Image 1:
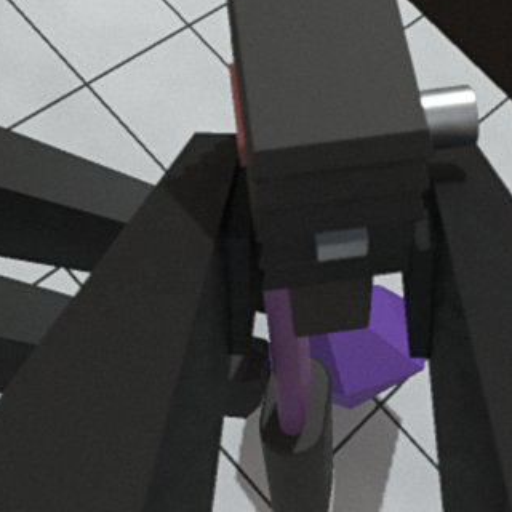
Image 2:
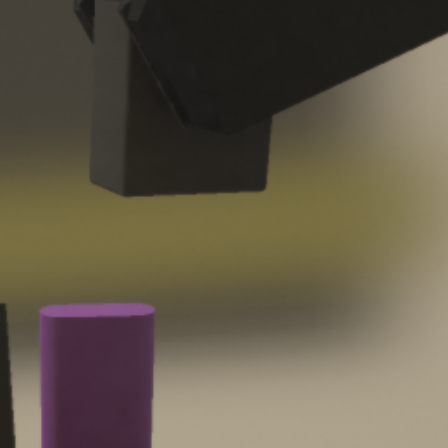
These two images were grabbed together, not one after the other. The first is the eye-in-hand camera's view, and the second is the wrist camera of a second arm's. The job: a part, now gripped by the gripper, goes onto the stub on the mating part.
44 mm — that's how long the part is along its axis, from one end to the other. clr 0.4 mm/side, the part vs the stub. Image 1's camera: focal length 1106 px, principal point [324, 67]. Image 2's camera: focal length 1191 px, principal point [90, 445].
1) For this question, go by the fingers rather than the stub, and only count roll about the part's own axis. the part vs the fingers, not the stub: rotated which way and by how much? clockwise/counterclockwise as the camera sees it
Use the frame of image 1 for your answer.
counterclockwise, 9.6°
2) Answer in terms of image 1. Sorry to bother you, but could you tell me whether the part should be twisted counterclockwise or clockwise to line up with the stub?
Clockwise
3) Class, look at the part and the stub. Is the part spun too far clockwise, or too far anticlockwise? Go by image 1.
anticlockwise
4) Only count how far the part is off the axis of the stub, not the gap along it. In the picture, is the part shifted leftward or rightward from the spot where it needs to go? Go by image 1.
It's shifted rightward.
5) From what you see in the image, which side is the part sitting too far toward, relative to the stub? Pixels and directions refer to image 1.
The right
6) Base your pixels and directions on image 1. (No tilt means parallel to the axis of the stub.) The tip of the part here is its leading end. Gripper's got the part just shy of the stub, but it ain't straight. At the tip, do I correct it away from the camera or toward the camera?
Toward
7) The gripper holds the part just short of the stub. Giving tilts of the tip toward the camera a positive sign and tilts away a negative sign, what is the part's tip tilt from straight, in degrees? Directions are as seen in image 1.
-1.9°
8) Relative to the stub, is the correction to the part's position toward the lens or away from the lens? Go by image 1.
Away from the lens
